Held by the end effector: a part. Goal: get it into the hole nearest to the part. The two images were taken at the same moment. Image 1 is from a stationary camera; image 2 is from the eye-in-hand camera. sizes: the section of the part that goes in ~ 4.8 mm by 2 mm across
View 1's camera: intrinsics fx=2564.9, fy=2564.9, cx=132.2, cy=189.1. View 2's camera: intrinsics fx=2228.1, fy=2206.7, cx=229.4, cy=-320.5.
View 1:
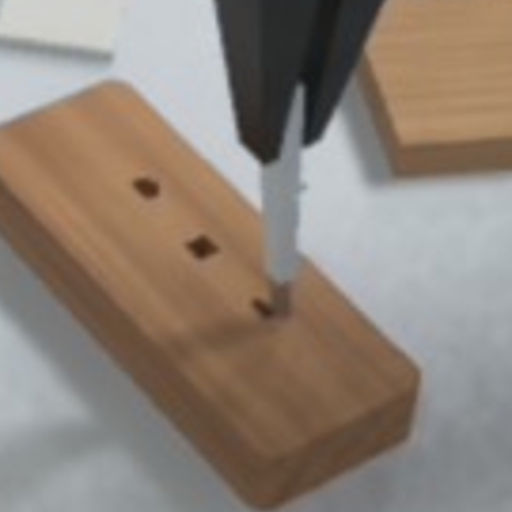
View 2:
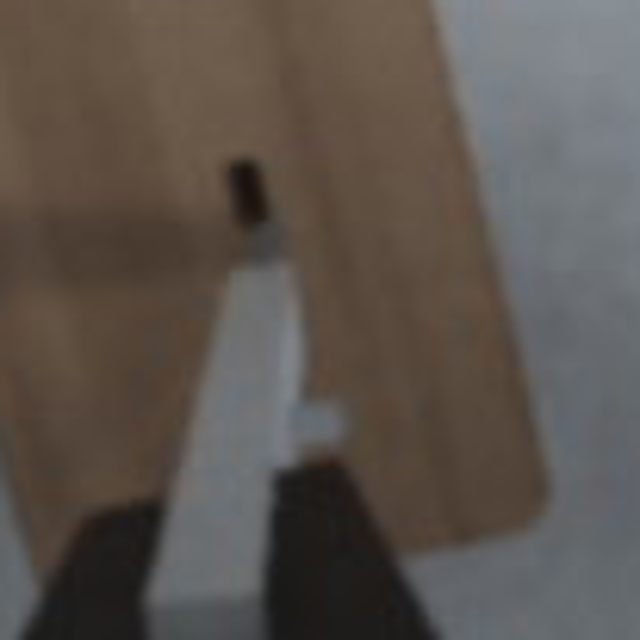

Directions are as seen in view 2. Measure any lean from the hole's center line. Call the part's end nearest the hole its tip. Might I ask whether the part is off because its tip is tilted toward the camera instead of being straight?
No
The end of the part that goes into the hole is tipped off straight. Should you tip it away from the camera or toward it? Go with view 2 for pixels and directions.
toward
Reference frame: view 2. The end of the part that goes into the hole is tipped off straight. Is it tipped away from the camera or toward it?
away
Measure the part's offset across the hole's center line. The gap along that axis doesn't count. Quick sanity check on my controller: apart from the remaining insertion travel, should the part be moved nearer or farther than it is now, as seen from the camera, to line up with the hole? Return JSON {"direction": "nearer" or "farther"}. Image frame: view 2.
{"direction": "nearer"}
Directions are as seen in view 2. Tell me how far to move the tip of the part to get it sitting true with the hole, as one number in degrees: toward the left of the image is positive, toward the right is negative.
3°
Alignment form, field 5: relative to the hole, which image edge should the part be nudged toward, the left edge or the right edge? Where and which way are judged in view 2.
Left edge
